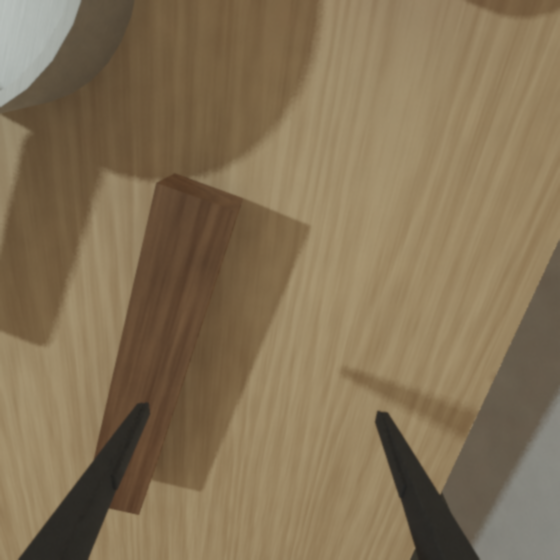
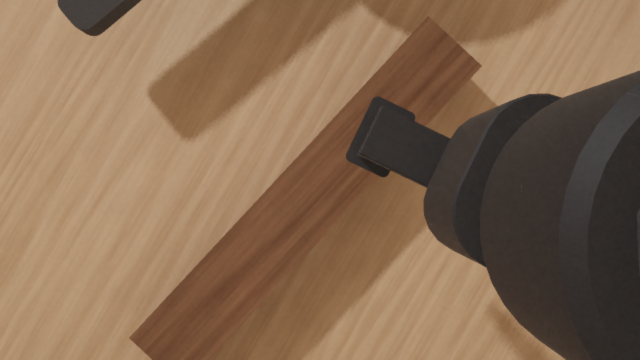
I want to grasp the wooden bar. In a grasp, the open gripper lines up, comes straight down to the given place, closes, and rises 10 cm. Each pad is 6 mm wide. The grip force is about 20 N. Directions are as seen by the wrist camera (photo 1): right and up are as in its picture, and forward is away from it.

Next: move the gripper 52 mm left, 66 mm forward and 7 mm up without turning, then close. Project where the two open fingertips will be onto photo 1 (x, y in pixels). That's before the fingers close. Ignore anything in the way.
(100, 355) and (256, 361)

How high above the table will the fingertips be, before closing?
18 mm

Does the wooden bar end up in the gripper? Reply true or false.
true

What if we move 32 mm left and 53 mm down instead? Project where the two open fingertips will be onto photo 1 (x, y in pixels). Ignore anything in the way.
(68, 544) and (295, 549)

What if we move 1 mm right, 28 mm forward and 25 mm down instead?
(173, 440) and (362, 446)
